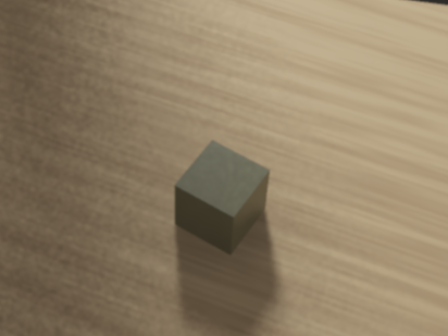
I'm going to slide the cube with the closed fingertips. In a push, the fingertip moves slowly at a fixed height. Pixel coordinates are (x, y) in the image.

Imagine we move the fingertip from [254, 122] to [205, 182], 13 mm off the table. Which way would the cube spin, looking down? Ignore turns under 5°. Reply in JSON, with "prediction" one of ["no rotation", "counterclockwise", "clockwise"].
{"prediction": "counterclockwise"}
